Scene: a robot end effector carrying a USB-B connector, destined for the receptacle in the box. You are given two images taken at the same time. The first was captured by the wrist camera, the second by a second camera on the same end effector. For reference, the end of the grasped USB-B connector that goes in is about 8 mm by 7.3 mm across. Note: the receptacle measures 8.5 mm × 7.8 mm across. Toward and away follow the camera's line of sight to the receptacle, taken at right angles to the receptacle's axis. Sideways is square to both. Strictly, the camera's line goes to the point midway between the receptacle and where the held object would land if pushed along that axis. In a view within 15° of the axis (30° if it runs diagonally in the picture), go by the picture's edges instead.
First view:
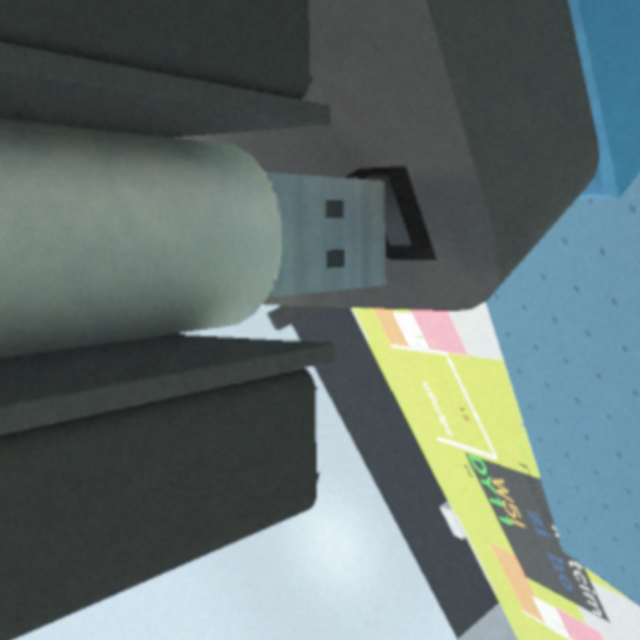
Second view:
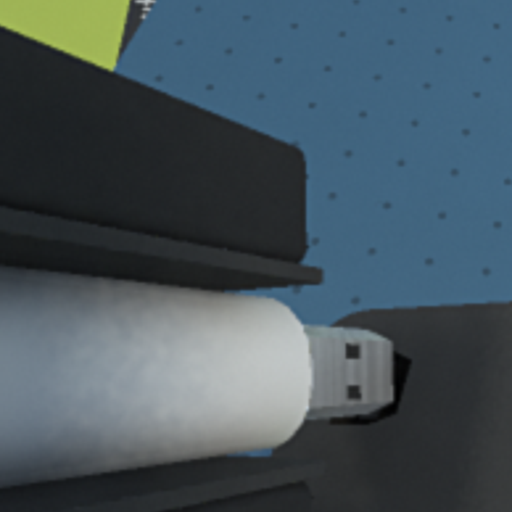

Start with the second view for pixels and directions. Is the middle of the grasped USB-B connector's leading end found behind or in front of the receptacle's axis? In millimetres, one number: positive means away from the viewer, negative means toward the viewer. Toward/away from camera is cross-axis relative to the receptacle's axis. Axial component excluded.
-0.9
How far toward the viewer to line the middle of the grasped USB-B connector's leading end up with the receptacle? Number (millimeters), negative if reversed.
-0.9
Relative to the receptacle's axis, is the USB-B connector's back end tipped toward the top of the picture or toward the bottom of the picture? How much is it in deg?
Down, 24°
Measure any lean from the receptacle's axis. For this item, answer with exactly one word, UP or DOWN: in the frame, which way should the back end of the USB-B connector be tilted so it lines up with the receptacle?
UP
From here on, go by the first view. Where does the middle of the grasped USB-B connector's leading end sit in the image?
(349, 233)
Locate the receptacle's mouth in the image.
(383, 215)
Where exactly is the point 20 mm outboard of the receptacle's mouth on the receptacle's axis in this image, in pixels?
(197, 360)
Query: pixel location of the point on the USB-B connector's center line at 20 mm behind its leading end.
(106, 236)
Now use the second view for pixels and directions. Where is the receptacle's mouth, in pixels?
(372, 386)
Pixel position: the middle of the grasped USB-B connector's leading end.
(362, 371)
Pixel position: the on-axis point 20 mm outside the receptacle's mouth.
(222, 271)
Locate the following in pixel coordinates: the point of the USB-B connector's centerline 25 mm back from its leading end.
(95, 375)
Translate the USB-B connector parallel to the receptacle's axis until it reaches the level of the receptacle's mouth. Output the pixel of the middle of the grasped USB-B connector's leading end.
(381, 386)
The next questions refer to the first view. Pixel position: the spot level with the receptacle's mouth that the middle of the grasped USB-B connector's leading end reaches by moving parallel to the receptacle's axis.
(373, 215)
